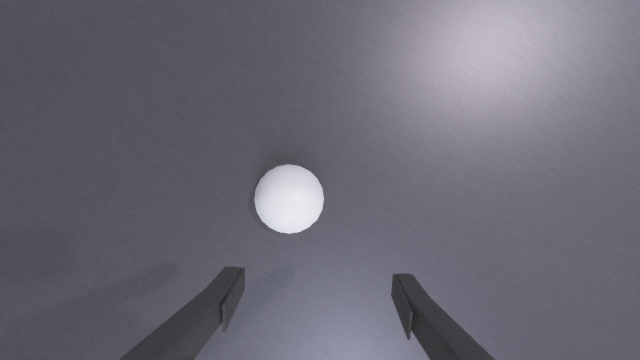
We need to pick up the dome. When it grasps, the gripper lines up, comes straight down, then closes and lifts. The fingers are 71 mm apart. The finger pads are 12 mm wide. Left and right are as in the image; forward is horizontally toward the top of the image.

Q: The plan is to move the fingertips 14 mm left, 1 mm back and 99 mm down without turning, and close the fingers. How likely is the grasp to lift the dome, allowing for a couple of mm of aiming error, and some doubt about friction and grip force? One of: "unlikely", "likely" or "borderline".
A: borderline

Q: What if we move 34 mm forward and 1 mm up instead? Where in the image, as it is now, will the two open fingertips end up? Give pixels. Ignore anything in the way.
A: [241, 211] and [395, 217]

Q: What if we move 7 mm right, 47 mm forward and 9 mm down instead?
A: [259, 179] and [406, 185]

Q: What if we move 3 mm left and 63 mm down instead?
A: [261, 234] and [368, 238]

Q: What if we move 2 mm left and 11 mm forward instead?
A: [239, 257] and [387, 263]

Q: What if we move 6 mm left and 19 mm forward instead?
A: [230, 241] and [379, 247]

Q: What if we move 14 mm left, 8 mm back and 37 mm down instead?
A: [235, 262] and [355, 267]

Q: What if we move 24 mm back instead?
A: [246, 324] and [390, 330]
